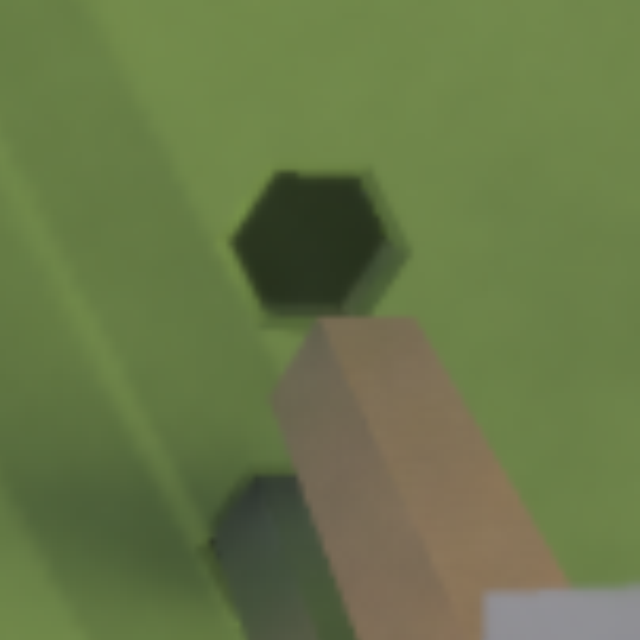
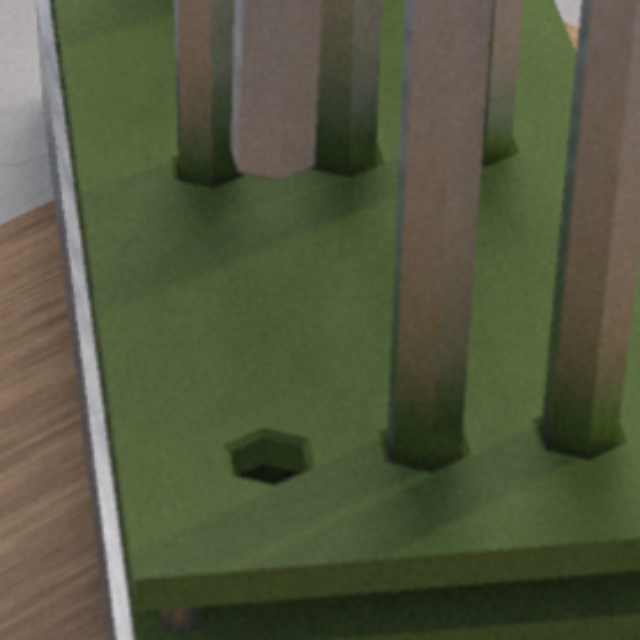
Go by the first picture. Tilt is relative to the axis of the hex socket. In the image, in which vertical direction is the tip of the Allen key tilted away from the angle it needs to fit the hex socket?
Up
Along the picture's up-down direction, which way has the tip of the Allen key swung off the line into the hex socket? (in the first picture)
Upward
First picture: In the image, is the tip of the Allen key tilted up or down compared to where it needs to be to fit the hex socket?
up
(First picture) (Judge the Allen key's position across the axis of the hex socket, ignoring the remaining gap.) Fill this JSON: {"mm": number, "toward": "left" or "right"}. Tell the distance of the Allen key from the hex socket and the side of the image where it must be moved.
{"mm": 1.9, "toward": "right"}
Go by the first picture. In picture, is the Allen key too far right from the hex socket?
No
